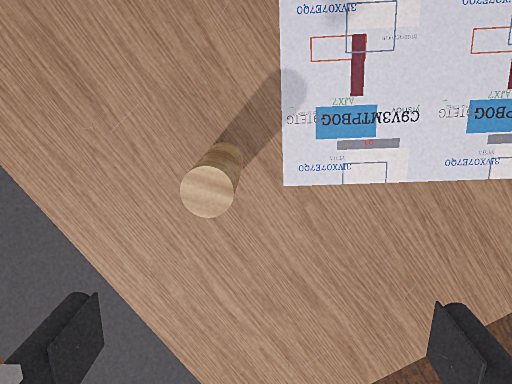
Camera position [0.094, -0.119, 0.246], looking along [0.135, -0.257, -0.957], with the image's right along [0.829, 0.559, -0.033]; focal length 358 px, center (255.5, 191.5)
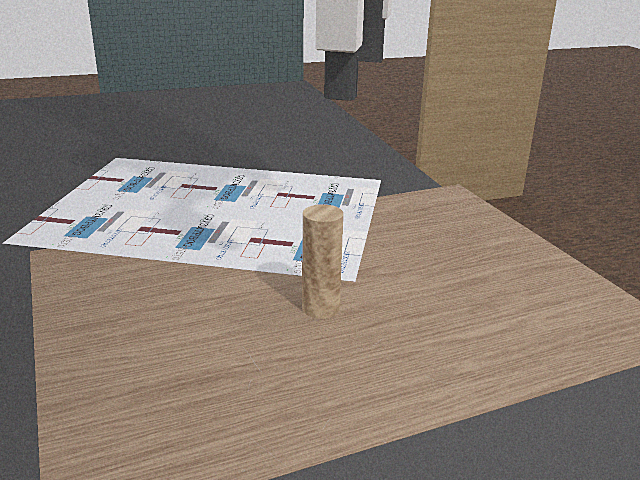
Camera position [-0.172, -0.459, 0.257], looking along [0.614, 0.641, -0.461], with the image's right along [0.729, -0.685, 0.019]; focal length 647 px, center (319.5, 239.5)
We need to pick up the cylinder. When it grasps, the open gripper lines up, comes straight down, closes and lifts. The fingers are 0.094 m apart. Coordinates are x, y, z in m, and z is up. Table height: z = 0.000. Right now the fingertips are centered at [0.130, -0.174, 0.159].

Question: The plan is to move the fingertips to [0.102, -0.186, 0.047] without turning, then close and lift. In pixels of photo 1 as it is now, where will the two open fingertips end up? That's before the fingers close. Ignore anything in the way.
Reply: [134, 189] and [295, 192]

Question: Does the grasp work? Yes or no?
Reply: Yes

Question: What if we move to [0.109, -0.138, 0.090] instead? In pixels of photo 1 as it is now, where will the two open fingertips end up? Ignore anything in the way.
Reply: [165, 140] and [380, 143]
